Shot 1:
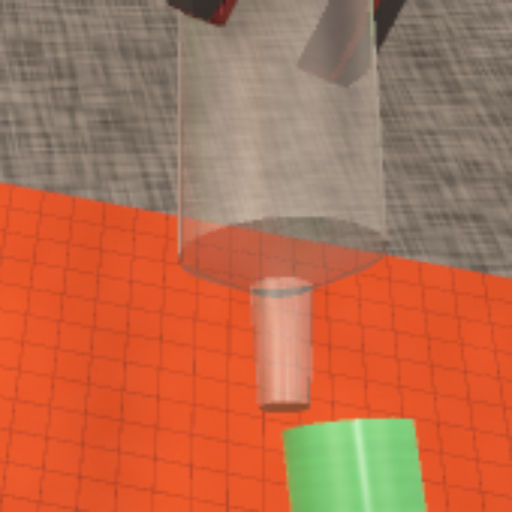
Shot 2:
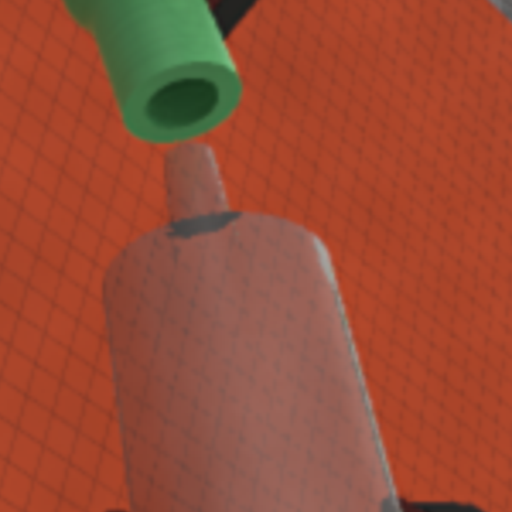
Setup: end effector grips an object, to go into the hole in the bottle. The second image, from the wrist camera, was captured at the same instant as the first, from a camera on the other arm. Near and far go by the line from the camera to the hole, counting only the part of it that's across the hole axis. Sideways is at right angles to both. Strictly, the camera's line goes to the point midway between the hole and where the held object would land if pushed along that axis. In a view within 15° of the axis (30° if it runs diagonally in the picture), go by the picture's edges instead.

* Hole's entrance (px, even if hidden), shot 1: [346, 427]
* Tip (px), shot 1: [284, 407]
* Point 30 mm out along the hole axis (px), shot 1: [302, 87]
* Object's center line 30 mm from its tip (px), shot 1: [274, 92]
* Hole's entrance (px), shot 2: [181, 103]
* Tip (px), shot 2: [187, 158]
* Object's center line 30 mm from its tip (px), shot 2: [247, 454]
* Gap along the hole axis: 0.22 cm
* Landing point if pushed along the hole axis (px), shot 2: [180, 139]
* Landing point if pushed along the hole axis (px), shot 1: [287, 433]
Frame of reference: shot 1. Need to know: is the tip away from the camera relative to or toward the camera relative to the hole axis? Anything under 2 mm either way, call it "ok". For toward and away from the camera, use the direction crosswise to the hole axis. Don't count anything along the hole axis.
ok
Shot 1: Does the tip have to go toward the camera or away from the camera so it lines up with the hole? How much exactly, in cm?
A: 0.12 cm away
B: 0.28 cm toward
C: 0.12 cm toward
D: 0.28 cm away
C
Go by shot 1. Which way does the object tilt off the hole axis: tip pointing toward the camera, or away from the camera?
Toward
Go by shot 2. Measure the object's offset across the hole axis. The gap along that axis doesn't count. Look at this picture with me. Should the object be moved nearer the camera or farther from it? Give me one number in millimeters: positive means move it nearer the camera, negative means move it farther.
+4.6 mm
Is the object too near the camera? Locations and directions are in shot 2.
No
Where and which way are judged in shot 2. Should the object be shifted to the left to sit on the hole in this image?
No
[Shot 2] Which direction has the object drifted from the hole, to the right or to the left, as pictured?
It has drifted to the left.
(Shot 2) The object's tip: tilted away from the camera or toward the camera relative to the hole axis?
Away
